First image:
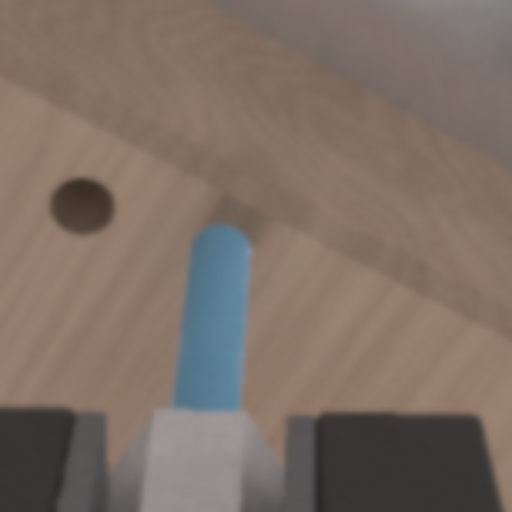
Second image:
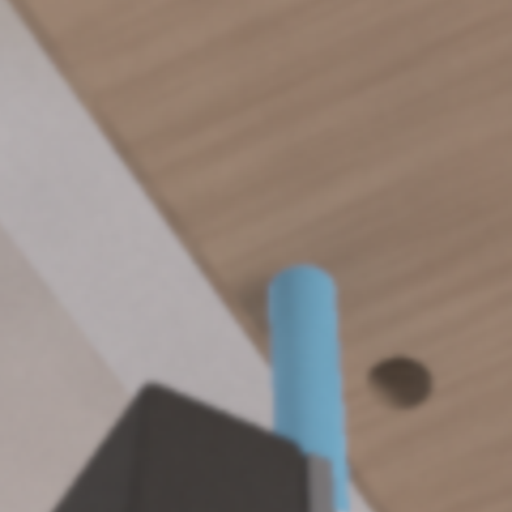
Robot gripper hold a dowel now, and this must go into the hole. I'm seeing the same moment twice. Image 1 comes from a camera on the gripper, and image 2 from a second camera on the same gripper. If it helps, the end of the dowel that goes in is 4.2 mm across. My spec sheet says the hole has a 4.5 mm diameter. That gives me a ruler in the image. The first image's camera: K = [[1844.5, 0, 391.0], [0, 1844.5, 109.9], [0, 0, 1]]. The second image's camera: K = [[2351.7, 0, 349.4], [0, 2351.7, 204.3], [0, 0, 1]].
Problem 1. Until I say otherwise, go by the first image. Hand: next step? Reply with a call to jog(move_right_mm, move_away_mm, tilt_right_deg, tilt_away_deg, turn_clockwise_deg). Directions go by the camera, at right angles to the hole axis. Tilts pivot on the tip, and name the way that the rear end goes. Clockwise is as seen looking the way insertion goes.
jog(-9.6, -2.5, 2, 0, 0)
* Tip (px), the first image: (220, 250)
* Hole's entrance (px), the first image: (82, 206)
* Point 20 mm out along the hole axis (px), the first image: (56, 374)
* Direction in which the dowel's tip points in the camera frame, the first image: [-0.04, -0.44, 0.89]
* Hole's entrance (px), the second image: (399, 383)
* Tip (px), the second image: (301, 291)
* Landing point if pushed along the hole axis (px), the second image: (301, 289)
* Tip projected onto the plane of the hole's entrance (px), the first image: (220, 249)
